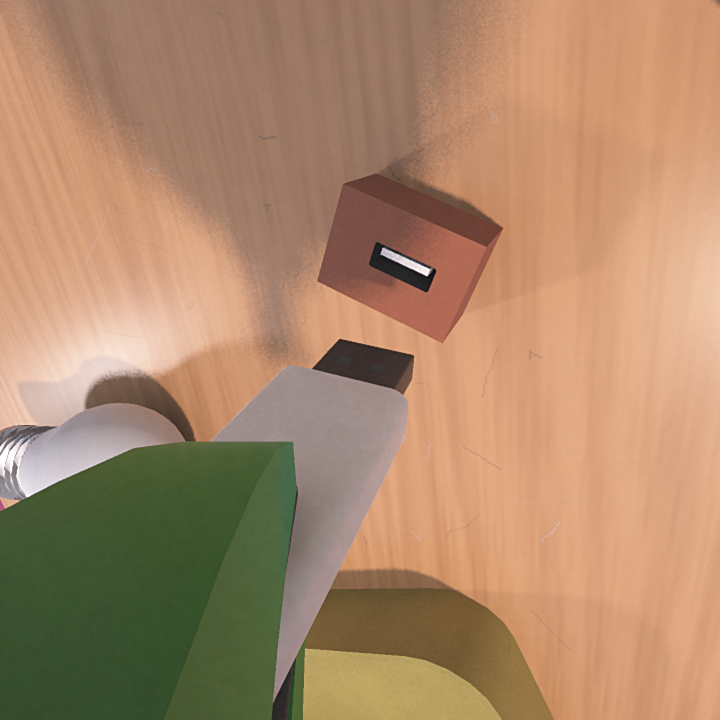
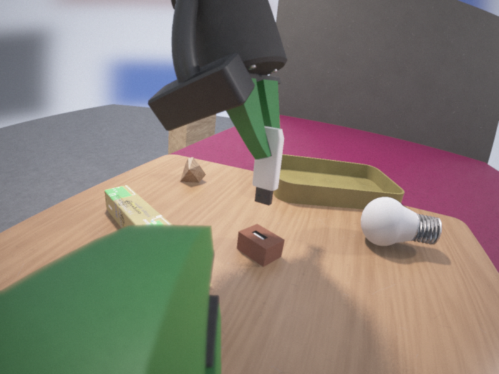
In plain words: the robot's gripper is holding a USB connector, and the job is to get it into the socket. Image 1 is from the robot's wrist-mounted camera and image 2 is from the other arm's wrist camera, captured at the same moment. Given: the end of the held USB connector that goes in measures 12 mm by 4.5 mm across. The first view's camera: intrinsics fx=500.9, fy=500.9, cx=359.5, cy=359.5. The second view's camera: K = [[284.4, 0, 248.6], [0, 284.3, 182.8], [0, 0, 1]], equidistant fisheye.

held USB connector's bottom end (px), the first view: (375, 358)
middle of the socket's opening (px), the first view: (401, 267)
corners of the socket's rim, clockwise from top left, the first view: (375, 241), (437, 269), (427, 293), (368, 265)
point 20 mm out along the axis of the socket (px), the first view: (355, 303)
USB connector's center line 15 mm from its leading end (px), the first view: (334, 414)
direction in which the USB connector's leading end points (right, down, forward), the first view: [0.37, -0.47, 0.80]
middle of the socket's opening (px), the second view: (259, 234)
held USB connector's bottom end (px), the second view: (263, 202)
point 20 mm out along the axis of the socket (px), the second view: (263, 210)
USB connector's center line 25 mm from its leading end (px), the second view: (266, 169)
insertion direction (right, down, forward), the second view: [-0.11, 0.92, 0.37]
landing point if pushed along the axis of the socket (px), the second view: (259, 228)
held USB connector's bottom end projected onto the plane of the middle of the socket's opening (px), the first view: (420, 309)
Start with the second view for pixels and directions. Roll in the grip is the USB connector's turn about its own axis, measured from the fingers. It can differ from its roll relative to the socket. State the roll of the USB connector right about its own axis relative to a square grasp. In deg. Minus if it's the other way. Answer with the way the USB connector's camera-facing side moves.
-3
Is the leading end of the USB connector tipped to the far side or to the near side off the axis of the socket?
near side
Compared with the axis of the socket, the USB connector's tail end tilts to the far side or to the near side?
far side
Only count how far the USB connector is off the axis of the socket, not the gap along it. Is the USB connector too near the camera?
No
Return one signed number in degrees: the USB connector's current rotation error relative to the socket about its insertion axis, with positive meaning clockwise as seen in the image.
-15
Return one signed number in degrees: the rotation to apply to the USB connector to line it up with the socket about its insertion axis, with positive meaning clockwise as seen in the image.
15
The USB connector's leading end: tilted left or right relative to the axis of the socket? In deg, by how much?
1° right
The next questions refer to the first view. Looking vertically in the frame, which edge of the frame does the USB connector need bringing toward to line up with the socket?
The top edge
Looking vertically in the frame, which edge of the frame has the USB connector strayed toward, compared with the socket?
The bottom edge
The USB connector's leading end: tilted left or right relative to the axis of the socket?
left
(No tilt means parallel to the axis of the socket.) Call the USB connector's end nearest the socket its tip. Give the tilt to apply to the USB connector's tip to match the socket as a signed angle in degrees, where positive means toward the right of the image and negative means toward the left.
+3°
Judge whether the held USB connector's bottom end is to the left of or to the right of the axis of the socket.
right
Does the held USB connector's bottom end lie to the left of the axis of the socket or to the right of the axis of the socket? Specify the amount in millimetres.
4.0 mm right
